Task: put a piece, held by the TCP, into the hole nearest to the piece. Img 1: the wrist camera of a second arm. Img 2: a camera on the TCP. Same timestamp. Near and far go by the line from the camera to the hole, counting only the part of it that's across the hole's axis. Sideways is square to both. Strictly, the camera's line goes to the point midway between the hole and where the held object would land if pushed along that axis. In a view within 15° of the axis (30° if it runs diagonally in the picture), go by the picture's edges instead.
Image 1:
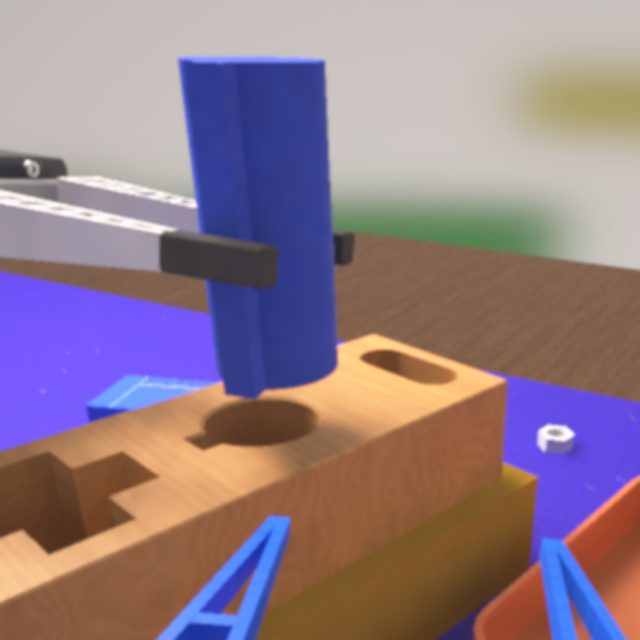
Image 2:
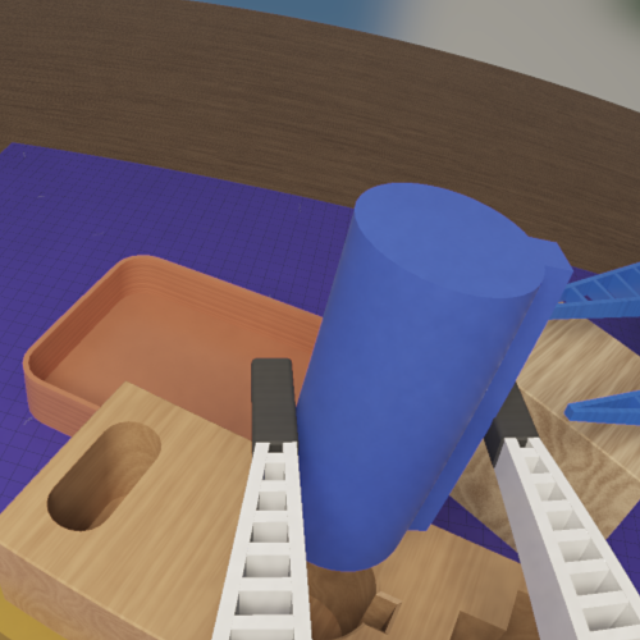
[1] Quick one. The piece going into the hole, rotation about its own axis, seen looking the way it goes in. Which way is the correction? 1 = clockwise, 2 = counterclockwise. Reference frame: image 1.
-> 1
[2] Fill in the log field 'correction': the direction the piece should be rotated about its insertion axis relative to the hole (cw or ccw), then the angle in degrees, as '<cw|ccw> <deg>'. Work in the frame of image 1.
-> cw 27
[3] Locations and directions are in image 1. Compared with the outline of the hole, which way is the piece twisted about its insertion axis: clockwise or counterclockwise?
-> It's twisted counterclockwise.
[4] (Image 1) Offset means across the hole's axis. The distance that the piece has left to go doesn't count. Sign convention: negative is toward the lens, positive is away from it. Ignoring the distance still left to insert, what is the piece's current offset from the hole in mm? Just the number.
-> -6.3
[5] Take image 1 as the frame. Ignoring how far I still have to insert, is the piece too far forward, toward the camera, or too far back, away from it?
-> It's too far forward.
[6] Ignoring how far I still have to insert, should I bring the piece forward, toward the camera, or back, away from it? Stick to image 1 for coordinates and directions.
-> I should bring it back.
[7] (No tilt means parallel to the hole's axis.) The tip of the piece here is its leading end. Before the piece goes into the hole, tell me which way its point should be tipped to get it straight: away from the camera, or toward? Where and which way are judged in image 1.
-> Toward
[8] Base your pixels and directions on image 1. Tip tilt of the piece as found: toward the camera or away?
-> As found, the tip is tilted 2° away from the camera.
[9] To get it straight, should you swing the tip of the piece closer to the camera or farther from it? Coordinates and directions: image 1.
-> closer
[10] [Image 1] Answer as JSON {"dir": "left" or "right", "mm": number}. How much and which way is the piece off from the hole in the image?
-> {"dir": "right", "mm": 6.2}
